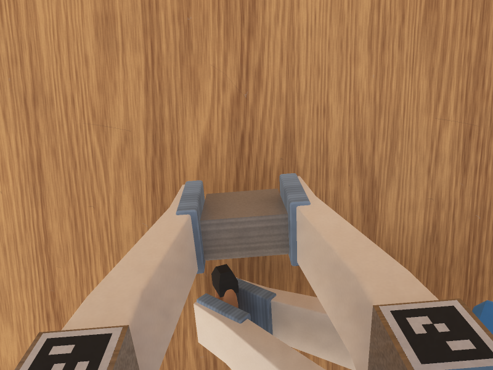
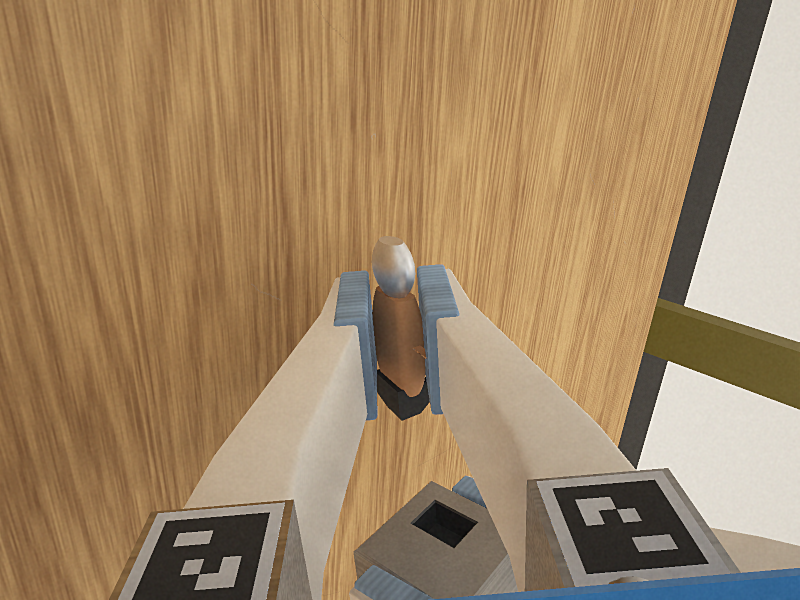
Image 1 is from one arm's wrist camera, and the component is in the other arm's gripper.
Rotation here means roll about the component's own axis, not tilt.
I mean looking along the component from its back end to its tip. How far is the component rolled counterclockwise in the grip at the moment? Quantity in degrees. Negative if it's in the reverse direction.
28
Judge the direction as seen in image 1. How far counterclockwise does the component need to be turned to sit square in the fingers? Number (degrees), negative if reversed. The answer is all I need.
28
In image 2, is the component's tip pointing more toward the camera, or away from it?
away
